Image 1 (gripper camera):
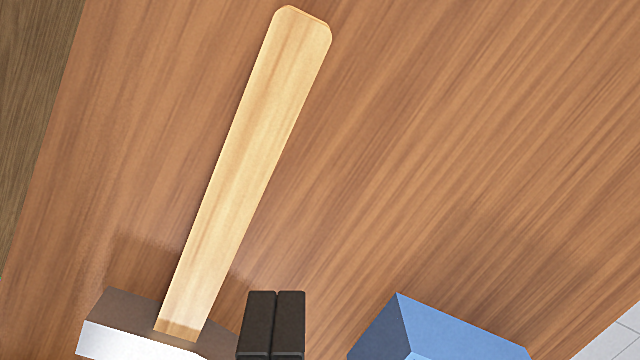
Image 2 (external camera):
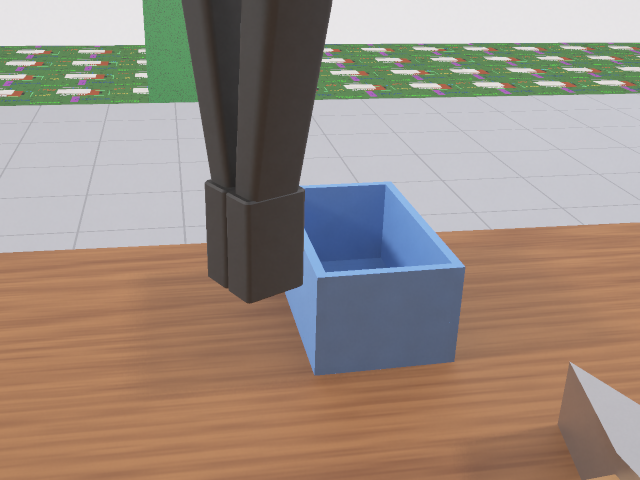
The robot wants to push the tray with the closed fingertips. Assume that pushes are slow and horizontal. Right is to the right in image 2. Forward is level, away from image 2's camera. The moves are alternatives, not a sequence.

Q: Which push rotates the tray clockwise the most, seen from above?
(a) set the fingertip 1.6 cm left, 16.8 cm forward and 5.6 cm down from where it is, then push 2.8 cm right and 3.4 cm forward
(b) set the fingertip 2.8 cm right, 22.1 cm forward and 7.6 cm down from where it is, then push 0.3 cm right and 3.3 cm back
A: (a)

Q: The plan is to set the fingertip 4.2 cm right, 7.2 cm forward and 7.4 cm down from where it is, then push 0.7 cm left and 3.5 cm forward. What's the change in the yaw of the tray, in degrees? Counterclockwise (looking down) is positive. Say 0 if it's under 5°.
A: 0

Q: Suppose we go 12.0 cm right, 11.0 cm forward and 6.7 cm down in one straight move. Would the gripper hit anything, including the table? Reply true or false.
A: false

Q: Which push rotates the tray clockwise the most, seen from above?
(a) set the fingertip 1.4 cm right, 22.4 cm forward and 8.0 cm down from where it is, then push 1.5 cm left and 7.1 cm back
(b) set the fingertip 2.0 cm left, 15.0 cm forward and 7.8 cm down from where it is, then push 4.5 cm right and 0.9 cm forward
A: (b)
